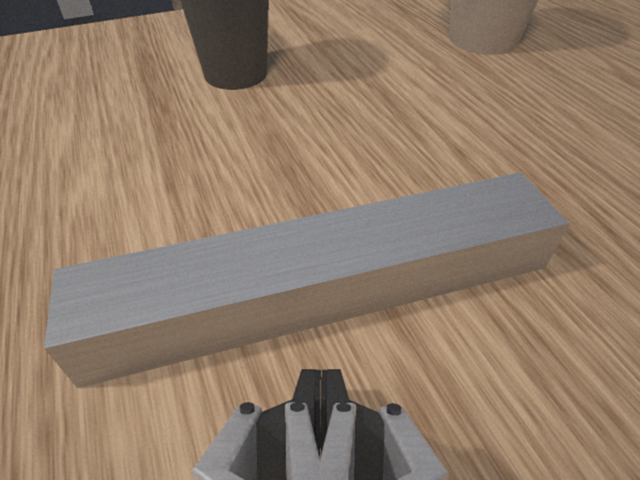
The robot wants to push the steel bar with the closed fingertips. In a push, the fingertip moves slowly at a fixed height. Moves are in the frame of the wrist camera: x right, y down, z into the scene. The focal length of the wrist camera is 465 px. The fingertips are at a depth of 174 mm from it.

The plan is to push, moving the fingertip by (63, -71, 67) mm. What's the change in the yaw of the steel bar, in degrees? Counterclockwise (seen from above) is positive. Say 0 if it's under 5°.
19

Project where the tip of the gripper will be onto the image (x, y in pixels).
(443, 214)

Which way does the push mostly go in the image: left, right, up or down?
up

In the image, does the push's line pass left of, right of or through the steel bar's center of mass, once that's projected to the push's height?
Right of it

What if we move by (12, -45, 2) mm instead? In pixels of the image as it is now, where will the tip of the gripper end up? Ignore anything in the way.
(352, 273)
